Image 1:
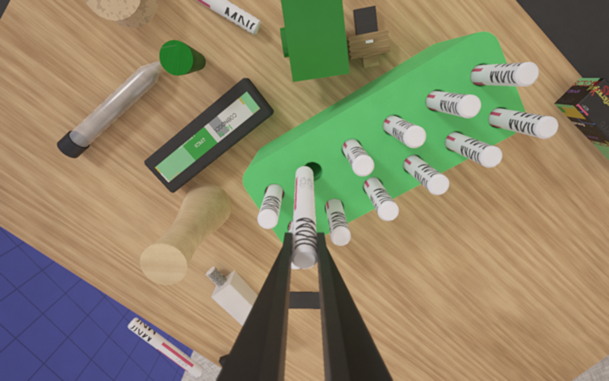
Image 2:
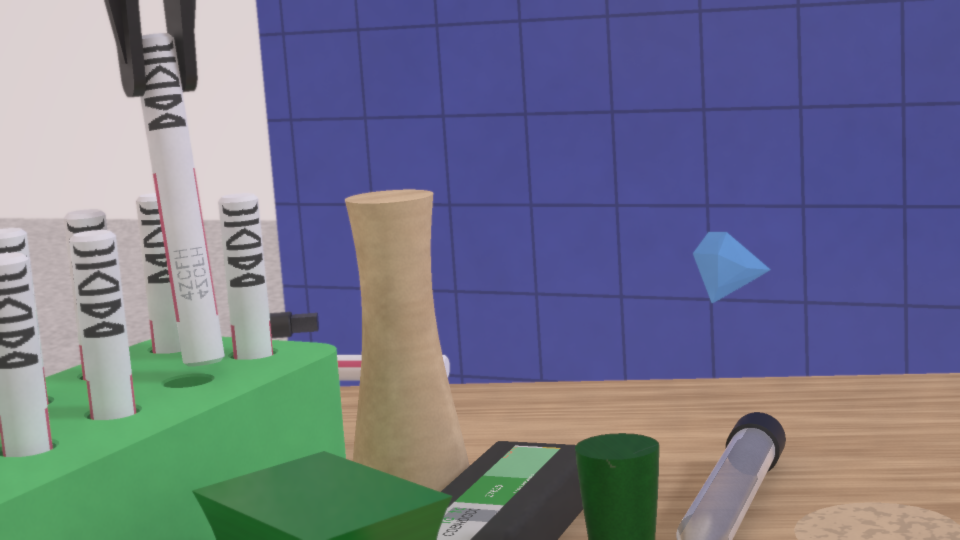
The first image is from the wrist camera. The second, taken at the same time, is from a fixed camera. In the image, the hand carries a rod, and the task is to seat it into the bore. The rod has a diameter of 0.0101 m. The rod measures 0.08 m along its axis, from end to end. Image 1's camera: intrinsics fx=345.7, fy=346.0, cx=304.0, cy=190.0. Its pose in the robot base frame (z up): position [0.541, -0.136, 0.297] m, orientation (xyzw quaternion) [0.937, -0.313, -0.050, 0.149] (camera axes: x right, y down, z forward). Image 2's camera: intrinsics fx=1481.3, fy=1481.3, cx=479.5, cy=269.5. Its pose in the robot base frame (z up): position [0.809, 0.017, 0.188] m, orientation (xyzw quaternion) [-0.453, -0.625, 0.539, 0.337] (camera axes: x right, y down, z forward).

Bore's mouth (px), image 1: (312, 171)
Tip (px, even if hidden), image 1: (304, 173)
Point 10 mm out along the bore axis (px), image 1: (312, 176)
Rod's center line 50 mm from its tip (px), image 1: (304, 218)
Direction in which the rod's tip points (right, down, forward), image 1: [0.00, -0.45, 0.89]
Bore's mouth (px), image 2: (187, 380)
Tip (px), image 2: (204, 363)
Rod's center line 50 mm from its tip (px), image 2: (172, 160)
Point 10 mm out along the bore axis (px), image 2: (183, 340)
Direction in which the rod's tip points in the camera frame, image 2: [0.15, 0.99, 0.06]
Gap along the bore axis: 3.3 mm
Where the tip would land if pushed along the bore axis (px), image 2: (205, 376)
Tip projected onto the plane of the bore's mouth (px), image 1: (304, 172)
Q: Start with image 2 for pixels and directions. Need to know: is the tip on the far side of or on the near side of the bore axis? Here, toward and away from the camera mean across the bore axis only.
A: Far side
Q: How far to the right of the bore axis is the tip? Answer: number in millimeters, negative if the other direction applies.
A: 4.4
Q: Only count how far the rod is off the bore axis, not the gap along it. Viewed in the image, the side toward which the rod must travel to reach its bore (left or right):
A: Left
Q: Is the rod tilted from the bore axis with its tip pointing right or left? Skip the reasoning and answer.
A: Right
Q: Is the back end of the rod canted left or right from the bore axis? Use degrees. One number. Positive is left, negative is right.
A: 3
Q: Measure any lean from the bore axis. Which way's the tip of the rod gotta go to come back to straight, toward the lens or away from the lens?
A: Away
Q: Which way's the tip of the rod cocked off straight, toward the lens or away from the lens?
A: Toward
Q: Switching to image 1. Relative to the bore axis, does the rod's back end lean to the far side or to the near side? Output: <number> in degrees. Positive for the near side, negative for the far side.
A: -9
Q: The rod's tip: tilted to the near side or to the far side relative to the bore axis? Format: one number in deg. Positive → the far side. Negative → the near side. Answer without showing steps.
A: -9
